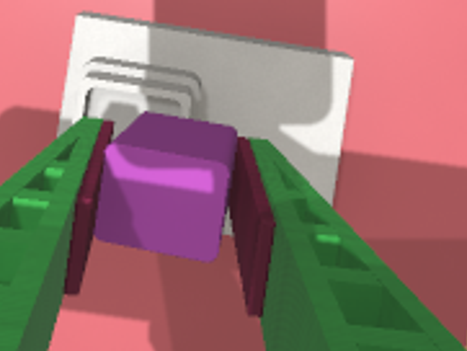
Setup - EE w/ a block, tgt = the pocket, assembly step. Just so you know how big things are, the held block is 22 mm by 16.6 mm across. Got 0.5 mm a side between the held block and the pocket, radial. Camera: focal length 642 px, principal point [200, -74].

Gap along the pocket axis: 12.1 mm
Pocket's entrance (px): [129, 130]
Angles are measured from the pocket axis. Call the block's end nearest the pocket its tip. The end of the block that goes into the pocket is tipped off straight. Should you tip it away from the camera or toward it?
toward
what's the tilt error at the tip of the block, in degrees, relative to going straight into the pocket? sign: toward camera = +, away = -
-2.5°
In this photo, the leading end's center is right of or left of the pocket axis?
Right
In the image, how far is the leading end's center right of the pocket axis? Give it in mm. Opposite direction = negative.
13.3
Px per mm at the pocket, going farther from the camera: 4.3
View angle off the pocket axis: 17.8°
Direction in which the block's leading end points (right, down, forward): [0.11, 0.09, 0.99]
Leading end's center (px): [183, 157]
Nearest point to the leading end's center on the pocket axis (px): [122, 146]
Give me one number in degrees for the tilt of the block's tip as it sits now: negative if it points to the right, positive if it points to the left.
-6.1°
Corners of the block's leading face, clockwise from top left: [139, 109], [239, 127], [228, 205], [128, 186]
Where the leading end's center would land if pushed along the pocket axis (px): [185, 139]
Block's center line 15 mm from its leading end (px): [172, 177]
